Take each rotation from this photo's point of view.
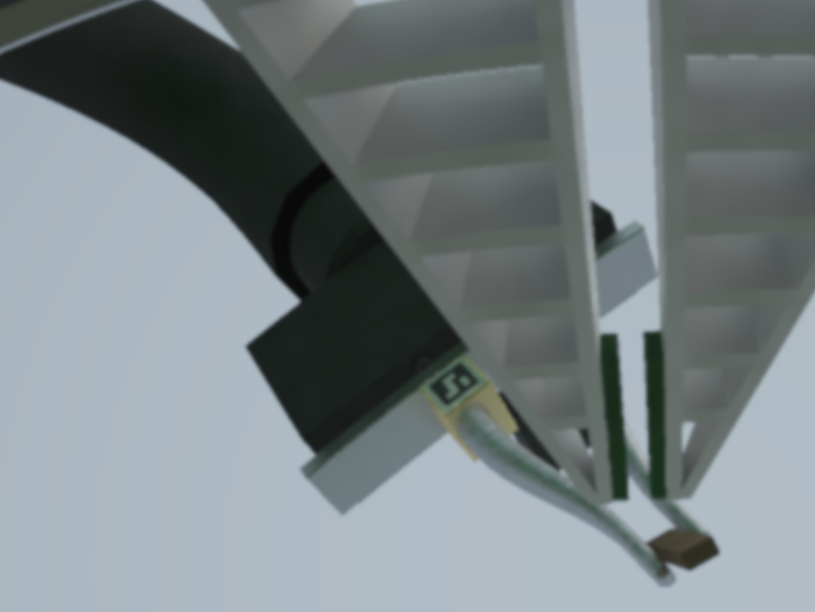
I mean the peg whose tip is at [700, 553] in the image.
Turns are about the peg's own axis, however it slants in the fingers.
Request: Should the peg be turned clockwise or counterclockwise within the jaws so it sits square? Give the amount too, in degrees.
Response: counterclockwise, 10 degrees

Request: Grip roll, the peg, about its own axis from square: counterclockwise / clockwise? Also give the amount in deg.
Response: clockwise, 10 degrees
